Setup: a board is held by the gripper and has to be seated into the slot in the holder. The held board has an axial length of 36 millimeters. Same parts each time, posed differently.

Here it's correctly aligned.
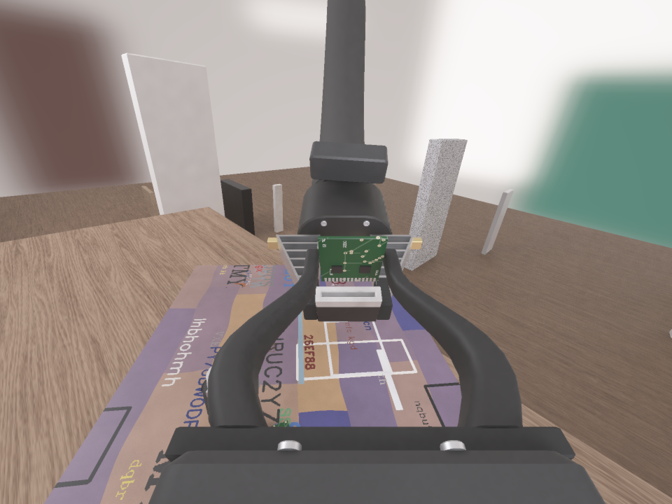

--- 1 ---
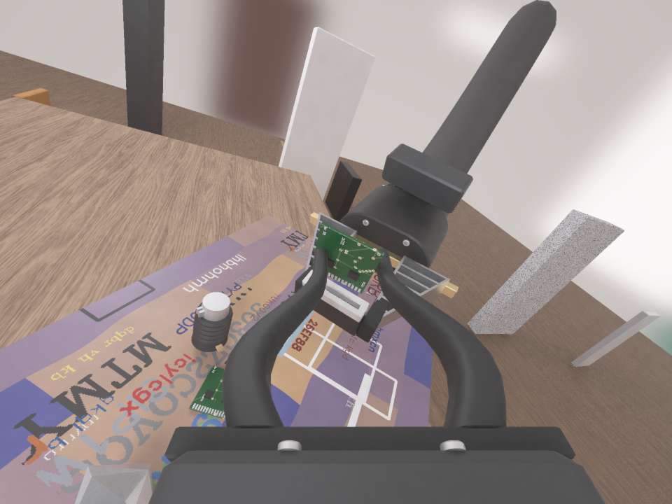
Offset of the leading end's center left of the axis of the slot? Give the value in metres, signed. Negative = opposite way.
-0.0001
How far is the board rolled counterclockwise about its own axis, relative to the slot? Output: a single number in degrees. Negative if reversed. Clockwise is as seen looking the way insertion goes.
6
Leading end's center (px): [337, 279]
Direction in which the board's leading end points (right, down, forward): [-0.18, 0.58, 0.79]

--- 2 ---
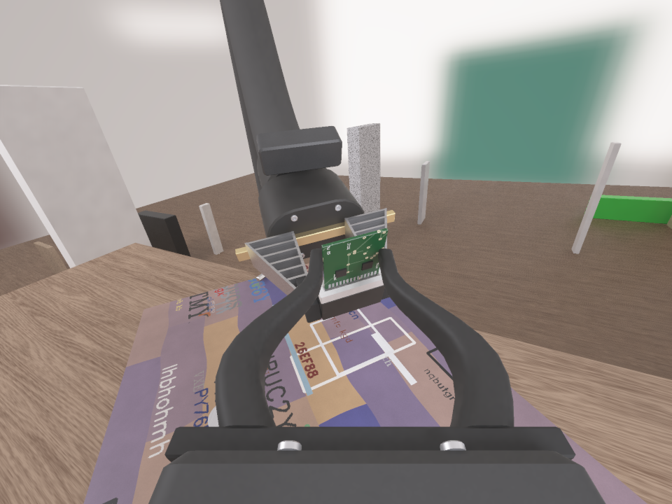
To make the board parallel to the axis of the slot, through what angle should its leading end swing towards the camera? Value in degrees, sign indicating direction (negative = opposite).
0
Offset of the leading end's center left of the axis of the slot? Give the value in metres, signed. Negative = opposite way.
0.0002
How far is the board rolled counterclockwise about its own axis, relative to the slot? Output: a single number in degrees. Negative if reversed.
0
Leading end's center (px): [351, 280]
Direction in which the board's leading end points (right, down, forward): [0.00, 0.60, 0.80]

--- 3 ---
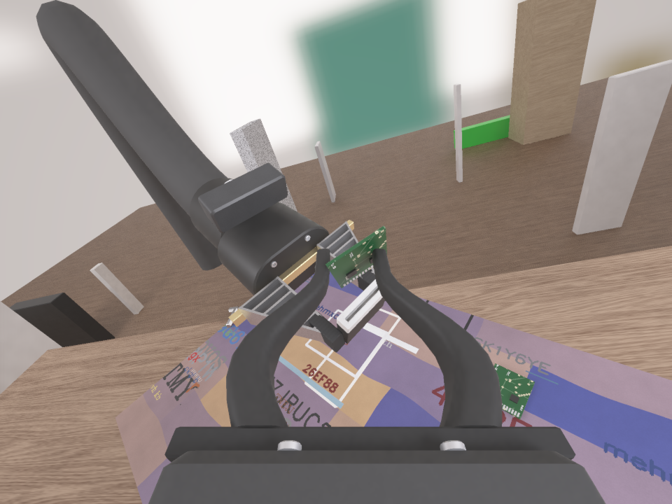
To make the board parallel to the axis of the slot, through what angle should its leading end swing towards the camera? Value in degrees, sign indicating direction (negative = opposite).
14
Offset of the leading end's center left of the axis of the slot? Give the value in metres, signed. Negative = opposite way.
0.0029
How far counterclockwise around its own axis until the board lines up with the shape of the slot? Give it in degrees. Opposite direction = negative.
15
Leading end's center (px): [363, 272]
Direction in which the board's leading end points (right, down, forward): [0.19, 0.38, 0.91]

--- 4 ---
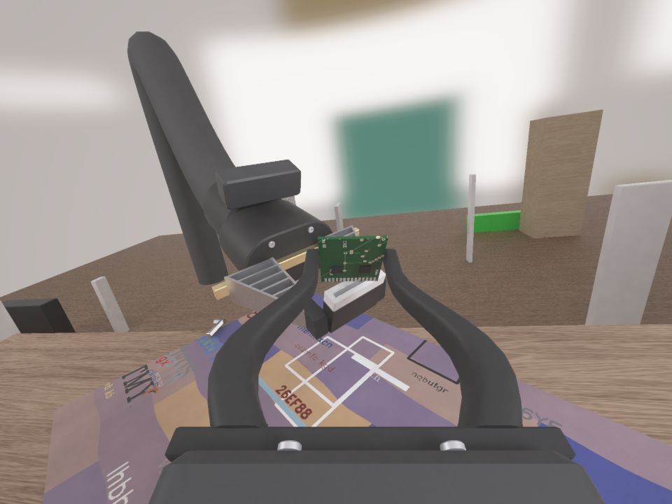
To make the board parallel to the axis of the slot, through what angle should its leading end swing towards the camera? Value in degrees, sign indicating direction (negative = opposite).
11
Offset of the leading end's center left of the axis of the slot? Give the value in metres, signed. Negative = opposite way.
0.0041
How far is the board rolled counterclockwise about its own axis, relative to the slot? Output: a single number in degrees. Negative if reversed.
-36
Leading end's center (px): [349, 280]
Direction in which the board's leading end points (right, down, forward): [0.00, 0.60, 0.80]

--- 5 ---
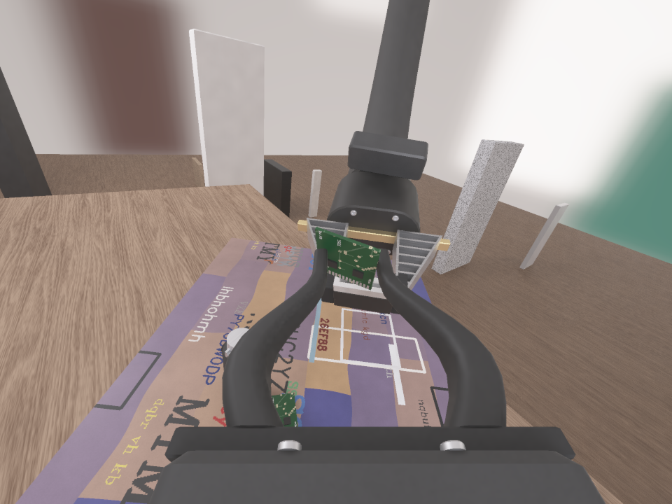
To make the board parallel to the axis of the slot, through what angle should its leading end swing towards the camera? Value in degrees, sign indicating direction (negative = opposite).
1
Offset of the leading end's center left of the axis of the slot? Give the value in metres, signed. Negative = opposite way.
0.0121
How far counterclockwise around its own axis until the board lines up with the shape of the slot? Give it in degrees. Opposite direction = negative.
14
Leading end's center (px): [345, 278]
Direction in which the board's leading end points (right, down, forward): [0.00, 0.56, 0.83]

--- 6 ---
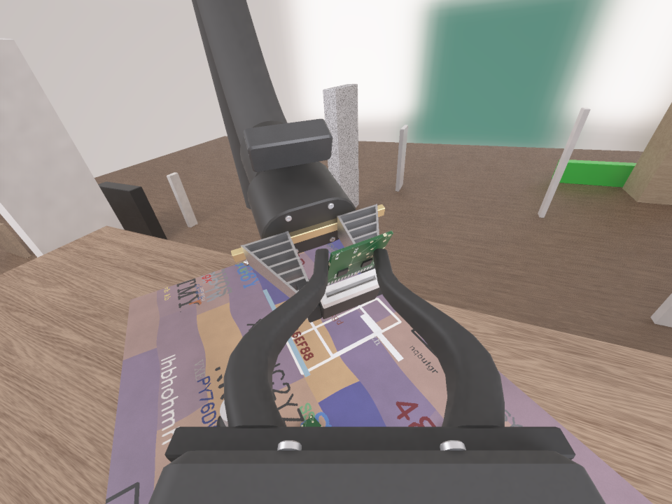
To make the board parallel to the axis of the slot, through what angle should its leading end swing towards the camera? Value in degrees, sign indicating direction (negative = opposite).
0
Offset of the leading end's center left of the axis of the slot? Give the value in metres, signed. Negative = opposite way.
0.0029
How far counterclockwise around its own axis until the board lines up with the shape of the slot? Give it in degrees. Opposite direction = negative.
-3
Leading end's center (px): [348, 275]
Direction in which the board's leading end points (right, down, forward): [-0.14, 0.47, 0.87]
